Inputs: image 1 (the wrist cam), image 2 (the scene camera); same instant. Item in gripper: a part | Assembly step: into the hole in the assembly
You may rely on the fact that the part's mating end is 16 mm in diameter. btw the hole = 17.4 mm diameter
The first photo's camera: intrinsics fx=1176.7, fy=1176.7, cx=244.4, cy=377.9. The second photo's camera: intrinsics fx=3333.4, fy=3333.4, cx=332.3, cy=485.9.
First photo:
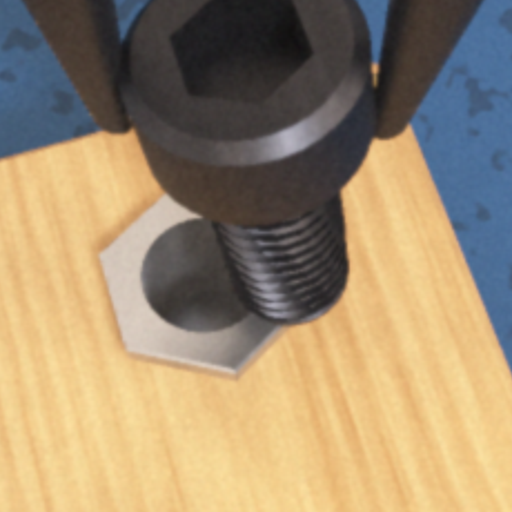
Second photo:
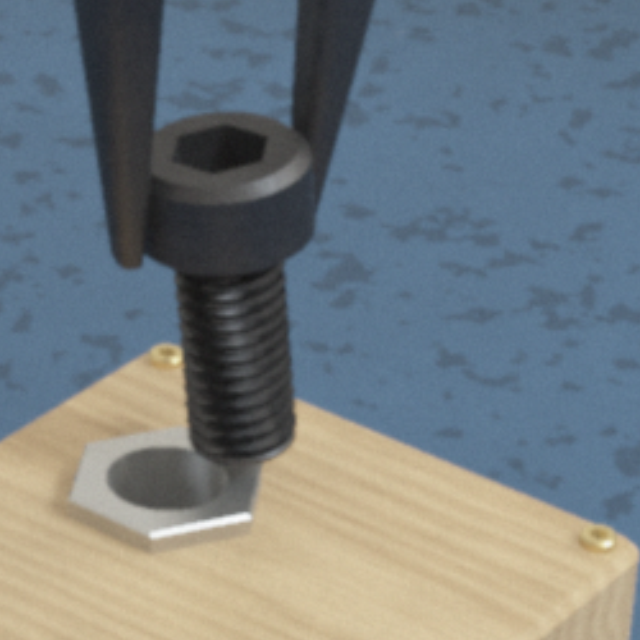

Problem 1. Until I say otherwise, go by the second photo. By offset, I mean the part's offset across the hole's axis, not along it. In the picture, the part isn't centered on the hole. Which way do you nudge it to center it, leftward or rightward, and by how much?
Leftward, 11 mm
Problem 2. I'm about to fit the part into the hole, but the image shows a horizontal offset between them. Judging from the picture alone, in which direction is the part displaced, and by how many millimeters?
Right, 11 mm.
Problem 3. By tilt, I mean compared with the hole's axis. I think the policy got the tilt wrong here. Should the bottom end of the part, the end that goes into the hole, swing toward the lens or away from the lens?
toward
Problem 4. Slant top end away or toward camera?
away
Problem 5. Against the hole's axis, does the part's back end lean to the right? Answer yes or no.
No
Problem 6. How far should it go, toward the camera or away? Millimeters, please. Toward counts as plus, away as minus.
+5 mm
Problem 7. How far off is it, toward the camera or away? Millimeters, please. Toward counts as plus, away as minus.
-5 mm
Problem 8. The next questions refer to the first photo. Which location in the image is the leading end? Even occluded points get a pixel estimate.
(291, 274)
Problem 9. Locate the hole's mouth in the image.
(204, 273)
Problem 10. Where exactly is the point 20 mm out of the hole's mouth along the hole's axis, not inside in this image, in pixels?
(192, 201)
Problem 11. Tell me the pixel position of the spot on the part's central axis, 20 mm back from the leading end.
(273, 195)
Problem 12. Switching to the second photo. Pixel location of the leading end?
(243, 438)
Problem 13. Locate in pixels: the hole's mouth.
(166, 478)
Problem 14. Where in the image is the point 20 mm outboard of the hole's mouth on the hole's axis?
(170, 357)
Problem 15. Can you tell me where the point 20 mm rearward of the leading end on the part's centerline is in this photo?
(233, 319)
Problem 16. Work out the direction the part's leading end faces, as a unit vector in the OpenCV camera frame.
[0.05, 0.82, 0.56]
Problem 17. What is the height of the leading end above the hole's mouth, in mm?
4
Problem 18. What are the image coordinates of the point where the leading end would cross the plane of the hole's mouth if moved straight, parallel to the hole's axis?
(242, 461)
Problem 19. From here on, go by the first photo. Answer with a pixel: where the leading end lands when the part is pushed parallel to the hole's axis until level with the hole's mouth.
(291, 287)
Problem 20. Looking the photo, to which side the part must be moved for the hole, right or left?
Left
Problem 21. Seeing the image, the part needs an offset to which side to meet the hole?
The left
